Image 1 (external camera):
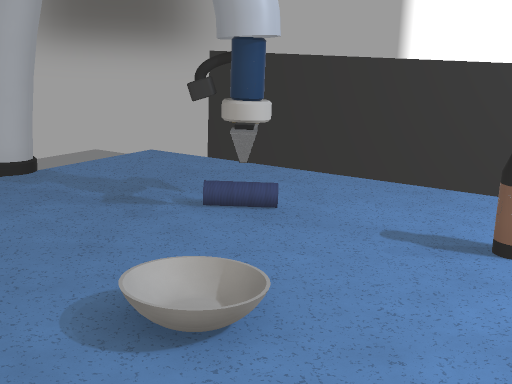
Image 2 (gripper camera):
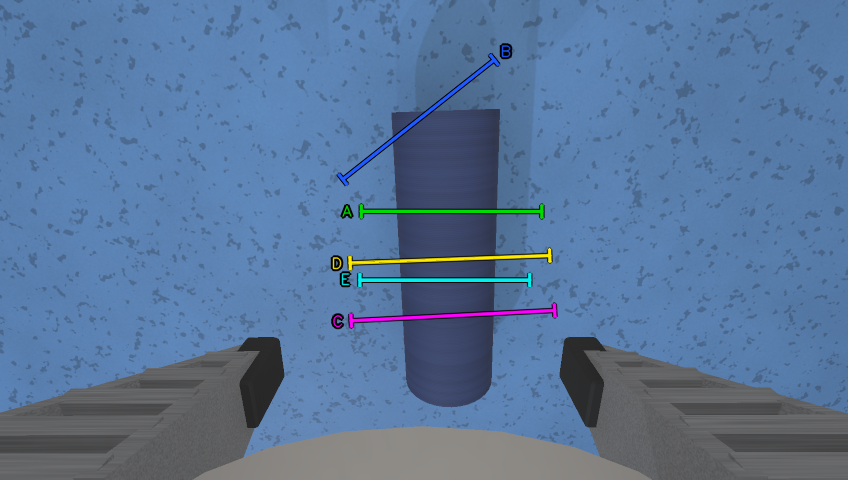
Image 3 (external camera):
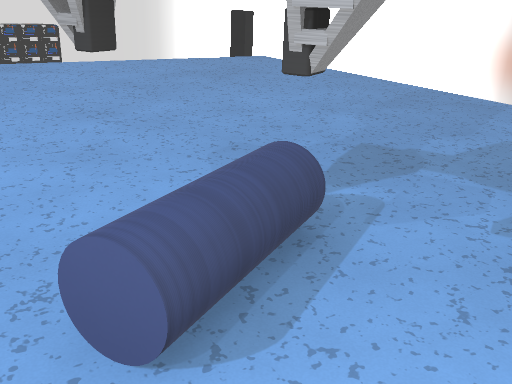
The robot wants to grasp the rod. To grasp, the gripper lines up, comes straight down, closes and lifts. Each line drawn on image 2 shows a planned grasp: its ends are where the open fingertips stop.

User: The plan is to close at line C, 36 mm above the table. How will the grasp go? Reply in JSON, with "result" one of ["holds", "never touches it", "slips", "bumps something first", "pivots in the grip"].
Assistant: {"result": "never touches it"}
